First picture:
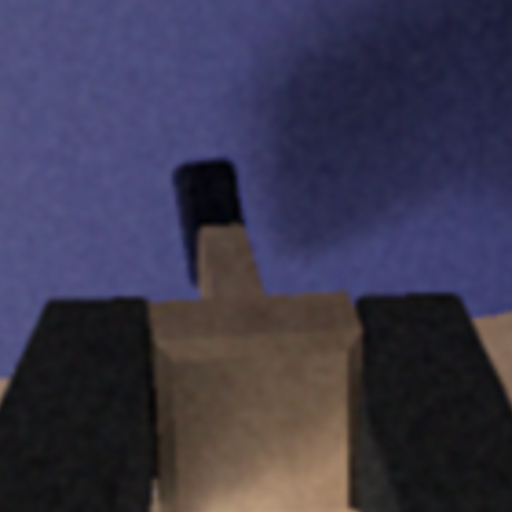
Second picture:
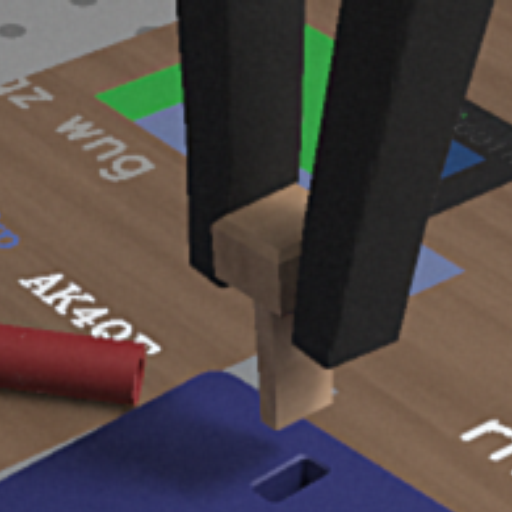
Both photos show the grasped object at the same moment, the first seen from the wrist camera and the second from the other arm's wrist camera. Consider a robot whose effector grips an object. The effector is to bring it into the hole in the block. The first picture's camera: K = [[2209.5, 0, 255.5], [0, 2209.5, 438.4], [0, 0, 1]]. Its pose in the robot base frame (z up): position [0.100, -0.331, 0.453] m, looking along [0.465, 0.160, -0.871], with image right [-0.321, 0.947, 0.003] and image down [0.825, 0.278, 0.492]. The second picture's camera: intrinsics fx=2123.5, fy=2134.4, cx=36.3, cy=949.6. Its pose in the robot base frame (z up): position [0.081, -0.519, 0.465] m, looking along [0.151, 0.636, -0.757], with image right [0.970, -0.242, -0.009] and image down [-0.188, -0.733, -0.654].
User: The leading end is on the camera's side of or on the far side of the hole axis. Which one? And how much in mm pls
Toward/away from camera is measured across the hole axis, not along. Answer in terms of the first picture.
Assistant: far side, 0.7 mm
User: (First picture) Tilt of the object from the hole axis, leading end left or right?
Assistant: left
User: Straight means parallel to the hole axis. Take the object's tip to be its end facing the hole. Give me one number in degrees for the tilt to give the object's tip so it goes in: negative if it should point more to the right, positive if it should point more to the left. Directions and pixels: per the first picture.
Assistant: -6°
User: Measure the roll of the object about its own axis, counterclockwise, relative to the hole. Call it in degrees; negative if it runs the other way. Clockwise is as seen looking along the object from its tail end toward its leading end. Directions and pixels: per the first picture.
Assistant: -7
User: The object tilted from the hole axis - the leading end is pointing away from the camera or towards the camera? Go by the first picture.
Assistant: away
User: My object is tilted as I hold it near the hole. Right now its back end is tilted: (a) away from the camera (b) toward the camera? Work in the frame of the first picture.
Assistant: b
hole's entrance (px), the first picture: (214, 224)
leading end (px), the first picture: (223, 285)
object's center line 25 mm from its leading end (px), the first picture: (260, 429)
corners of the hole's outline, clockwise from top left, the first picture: (174, 166), (234, 158), (253, 280), (195, 288)
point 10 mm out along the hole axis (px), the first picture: (212, 281)
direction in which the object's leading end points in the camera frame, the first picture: [-0.10, -0.42, 0.90]
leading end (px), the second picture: (296, 411)
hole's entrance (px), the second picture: (290, 478)
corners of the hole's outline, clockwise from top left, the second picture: (249, 486), (305, 454), (330, 470), (274, 502)
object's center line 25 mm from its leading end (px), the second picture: (288, 224)
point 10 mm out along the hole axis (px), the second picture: (296, 411)
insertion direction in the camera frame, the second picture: [0.01, 0.65, 0.76]
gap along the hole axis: 9.3 mm
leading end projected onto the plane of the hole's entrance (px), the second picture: (290, 473)
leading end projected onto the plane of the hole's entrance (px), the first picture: (224, 232)
